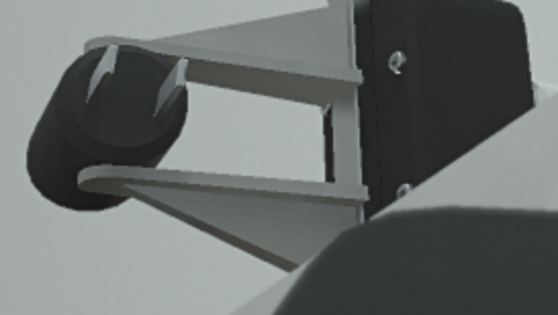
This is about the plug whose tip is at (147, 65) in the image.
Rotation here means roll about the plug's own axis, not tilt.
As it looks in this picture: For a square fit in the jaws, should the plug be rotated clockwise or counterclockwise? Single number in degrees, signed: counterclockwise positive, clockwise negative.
8
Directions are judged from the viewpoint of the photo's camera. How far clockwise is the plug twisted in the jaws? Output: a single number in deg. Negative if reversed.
8
